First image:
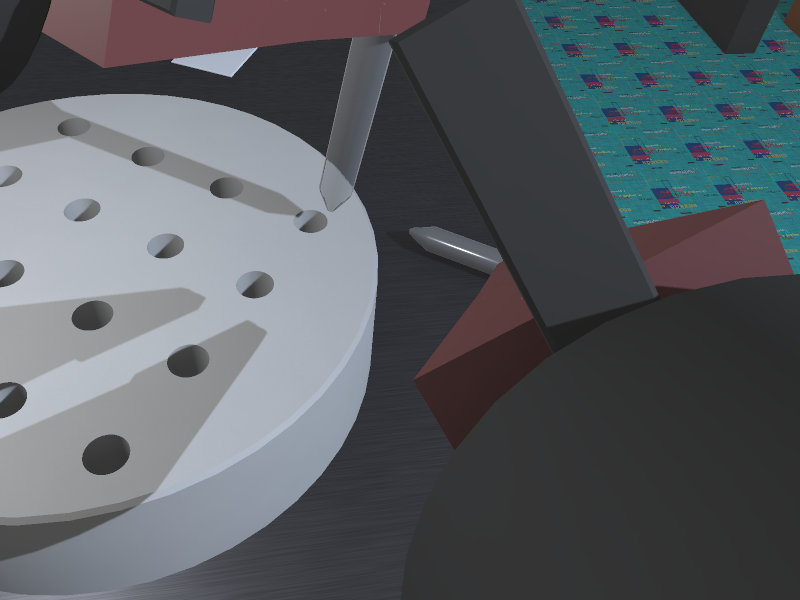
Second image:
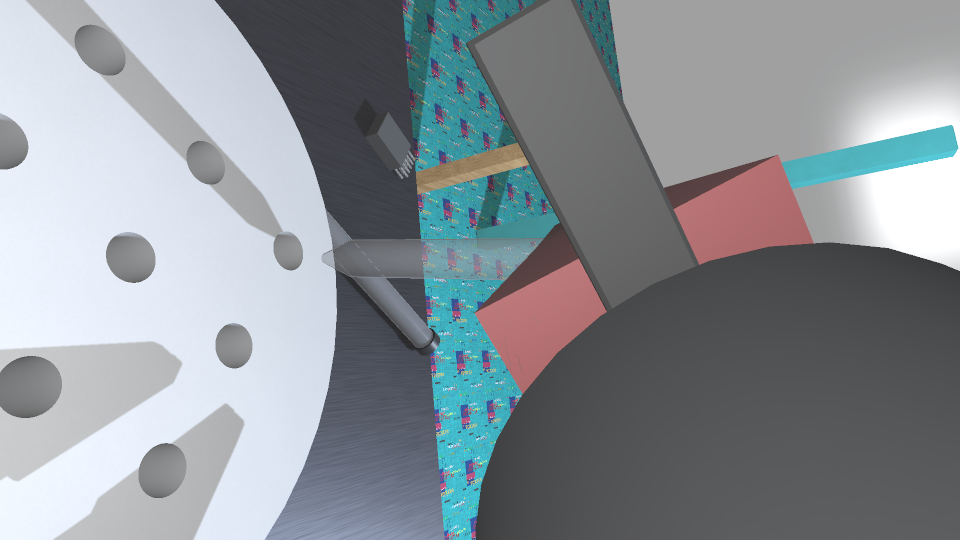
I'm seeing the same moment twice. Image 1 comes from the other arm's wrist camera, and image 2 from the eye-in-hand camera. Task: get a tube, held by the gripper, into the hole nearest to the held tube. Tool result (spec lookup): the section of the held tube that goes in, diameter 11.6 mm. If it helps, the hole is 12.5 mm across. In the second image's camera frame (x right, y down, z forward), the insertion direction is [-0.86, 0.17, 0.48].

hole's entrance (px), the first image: (310, 221)
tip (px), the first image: (331, 208)
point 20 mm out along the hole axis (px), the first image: (310, 178)
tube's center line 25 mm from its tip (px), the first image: (343, 159)
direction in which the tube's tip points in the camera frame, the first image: [-0.23, 0.55, 0.80]
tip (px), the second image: (324, 258)
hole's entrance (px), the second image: (288, 250)
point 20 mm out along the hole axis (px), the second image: (337, 239)
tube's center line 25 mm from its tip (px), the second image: (393, 258)
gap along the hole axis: 8.1 mm
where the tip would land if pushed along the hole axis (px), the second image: (305, 262)
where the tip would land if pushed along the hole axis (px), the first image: (330, 225)

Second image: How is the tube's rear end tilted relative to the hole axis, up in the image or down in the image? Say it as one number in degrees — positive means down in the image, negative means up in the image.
11

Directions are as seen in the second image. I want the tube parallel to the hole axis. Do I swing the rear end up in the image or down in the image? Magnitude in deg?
11° up

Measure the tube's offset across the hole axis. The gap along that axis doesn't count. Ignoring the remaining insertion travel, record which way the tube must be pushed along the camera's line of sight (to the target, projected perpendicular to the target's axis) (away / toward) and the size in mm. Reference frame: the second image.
Toward, 5.9 mm

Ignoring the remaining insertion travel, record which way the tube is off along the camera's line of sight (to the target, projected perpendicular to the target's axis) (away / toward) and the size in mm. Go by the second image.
Away, 5.9 mm

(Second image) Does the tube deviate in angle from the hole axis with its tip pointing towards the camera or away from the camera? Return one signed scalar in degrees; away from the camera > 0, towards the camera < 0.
-5

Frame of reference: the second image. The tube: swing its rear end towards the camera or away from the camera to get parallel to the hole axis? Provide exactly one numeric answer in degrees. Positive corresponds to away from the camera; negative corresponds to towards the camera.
-5
